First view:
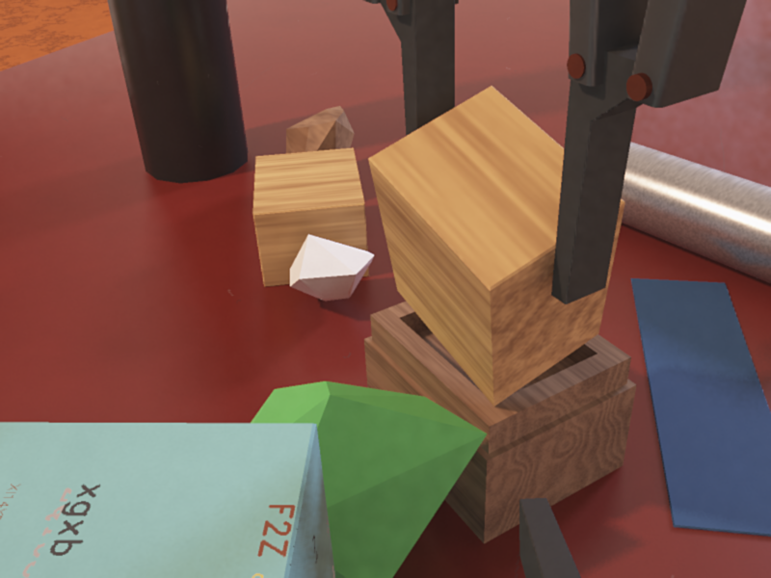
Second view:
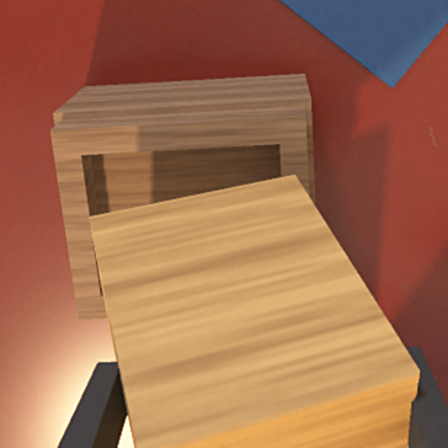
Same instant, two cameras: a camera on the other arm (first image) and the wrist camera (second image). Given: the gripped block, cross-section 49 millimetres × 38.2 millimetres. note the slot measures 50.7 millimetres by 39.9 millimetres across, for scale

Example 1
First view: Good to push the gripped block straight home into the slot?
No. Swing the gripped block's rear end 25° away from the camera, pivoting on its leading end. Shift the gripped block 6 mm away from the camera. Then slide it straight in.
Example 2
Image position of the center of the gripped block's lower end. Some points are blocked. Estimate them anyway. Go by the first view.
(494, 312)
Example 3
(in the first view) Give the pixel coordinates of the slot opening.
(494, 335)
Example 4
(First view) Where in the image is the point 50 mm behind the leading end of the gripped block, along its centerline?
(491, 211)
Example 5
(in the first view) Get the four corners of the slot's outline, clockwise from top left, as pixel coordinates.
(398, 317), (494, 280), (598, 353), (493, 402)
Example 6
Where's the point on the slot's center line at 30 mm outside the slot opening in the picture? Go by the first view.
(497, 253)
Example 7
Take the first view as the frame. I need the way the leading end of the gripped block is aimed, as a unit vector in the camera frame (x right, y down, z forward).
[0.13, 0.53, 0.84]
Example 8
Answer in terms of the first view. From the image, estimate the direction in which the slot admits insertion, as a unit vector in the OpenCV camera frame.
[0.04, 0.83, 0.55]
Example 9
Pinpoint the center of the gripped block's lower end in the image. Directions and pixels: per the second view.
(200, 255)
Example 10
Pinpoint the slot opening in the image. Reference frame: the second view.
(187, 222)
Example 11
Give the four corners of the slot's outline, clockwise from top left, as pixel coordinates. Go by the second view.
(80, 155), (279, 144), (287, 286), (100, 295)
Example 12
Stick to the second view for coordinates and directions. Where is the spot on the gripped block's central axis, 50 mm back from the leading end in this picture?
(264, 421)
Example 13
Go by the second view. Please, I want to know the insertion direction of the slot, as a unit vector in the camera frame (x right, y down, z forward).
[0.00, -0.29, 0.96]
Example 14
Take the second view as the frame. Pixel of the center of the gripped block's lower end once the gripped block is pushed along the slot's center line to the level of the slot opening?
(204, 235)
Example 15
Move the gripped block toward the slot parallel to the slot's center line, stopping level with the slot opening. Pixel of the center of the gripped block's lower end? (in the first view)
(493, 345)
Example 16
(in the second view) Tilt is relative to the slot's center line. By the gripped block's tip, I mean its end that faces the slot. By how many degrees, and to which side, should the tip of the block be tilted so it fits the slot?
22° to the right
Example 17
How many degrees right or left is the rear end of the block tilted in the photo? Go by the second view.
22° right.
